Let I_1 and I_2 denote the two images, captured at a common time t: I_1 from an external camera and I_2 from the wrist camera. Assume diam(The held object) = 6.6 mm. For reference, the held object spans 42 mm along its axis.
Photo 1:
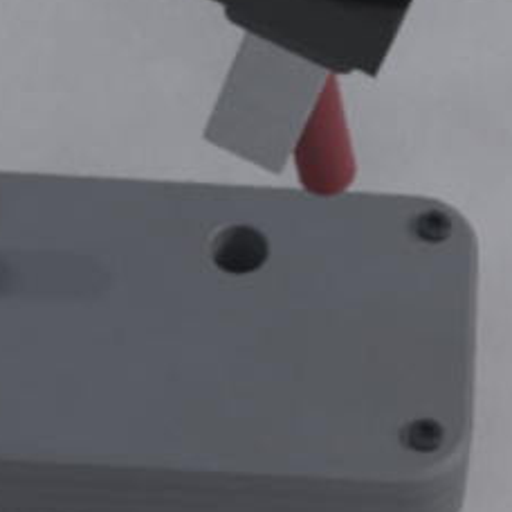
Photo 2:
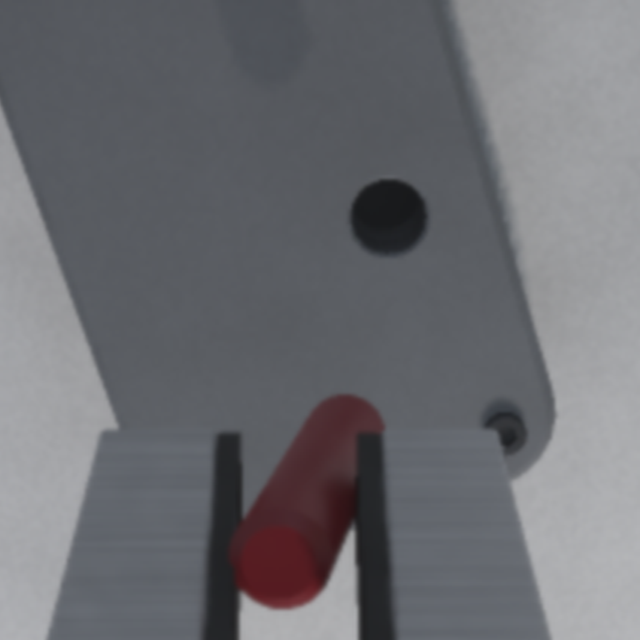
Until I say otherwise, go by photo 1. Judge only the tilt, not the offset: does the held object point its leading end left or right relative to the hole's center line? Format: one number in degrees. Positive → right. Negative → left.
9

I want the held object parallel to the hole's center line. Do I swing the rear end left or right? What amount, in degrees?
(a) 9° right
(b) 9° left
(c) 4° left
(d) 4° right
a

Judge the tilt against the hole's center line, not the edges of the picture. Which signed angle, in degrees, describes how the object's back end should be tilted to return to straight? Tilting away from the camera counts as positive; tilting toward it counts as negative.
+4°

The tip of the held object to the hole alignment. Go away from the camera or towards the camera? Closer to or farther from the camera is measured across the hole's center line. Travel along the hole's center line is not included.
away

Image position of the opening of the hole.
[238, 248]

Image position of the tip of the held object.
[328, 175]

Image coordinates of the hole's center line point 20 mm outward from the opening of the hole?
[239, 146]

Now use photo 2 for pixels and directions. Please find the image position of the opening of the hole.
[388, 217]

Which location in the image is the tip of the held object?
[346, 432]

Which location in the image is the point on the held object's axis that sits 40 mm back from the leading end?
[283, 554]

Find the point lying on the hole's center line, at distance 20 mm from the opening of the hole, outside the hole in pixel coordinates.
[398, 268]

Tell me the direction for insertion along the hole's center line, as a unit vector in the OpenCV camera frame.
[0.00, -0.34, 0.94]

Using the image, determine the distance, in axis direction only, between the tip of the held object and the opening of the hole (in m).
0.0262 m

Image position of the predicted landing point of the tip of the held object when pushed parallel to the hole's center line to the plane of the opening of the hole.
[340, 345]

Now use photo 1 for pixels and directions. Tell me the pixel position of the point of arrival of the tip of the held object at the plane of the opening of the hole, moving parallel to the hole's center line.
[321, 307]

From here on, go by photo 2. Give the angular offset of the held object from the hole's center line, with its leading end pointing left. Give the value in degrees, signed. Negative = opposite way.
-7
